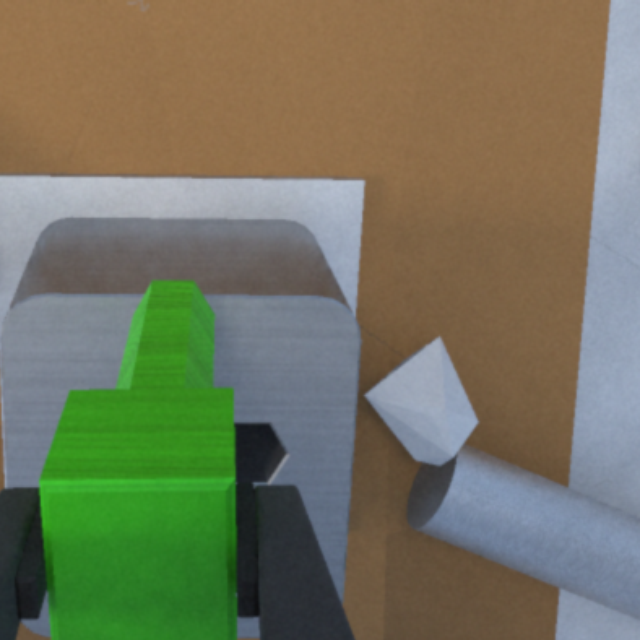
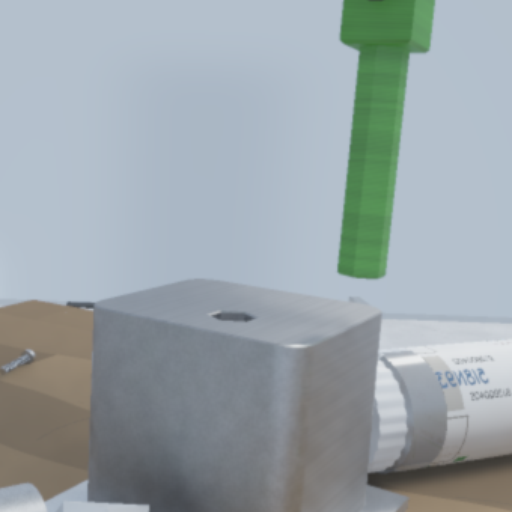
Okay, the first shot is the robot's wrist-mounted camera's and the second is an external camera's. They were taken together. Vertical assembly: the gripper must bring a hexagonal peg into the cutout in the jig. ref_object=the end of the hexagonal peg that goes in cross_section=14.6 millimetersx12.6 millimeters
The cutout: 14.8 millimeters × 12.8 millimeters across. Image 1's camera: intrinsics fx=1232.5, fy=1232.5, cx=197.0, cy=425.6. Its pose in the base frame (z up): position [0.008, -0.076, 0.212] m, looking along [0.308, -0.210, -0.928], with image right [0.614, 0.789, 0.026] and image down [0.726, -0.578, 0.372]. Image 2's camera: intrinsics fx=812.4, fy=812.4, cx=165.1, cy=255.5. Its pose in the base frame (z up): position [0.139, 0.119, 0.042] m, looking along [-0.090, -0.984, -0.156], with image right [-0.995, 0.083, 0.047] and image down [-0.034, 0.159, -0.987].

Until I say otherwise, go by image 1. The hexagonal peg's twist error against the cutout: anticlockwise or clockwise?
The twist error is anticlockwise.
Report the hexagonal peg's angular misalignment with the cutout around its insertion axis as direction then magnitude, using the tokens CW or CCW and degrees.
CCW 2
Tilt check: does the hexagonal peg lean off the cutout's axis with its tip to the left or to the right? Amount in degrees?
right, 3°
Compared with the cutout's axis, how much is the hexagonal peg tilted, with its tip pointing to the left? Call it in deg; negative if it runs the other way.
-3
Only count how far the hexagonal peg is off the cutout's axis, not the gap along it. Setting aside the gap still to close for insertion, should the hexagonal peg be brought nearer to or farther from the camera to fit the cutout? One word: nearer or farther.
farther
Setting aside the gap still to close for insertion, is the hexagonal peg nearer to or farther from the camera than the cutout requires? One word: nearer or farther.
nearer
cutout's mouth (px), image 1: [250, 454]
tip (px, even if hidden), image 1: [174, 313]
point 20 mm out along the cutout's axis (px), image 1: [257, 497]
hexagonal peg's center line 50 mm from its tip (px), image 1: [160, 414]
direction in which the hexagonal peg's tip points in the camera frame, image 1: [0.02, -0.37, 0.93]
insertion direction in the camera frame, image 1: [-0.03, -0.37, 0.93]
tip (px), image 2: [361, 276]
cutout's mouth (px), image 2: [233, 315]
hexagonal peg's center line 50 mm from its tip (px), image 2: [378, 106]
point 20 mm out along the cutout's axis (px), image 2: [237, 251]
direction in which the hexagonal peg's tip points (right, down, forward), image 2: [-0.07, 0.99, 0.12]
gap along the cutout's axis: 15.3 mm
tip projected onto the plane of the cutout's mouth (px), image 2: [356, 326]
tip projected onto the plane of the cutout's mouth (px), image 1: [173, 290]
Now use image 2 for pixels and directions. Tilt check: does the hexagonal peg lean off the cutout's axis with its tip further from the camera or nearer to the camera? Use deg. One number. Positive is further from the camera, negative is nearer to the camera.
-2
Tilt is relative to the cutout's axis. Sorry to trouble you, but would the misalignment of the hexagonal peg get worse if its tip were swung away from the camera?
No
